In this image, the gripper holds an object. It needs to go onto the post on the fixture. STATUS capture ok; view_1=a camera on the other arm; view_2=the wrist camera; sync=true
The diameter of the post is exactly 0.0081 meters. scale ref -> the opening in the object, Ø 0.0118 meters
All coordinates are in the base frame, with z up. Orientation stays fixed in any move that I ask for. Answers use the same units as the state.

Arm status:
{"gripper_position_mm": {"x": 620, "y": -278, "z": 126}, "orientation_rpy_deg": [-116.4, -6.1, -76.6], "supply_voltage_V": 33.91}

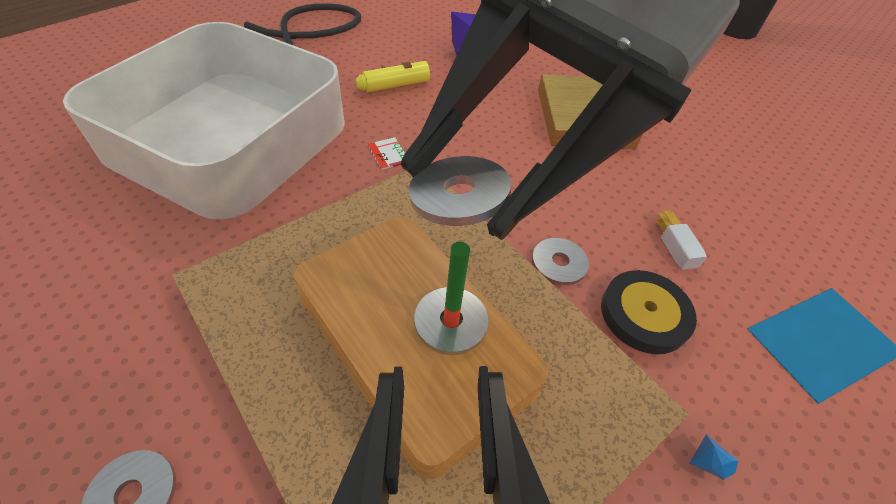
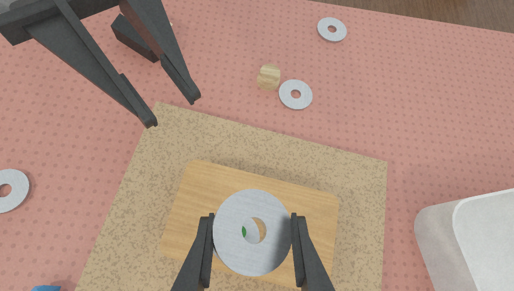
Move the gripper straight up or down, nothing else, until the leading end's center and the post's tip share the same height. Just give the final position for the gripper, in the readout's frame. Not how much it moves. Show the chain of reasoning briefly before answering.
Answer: Now at {"x": 620, "y": -278, "z": 126}
Move by {"x": 0, "y": 0, "z": -29}
x: 620 + 0 = 620
y: -278 + 0 = -278
z: 126 - 29 = 97
=> {"x": 620, "y": -278, "z": 97}
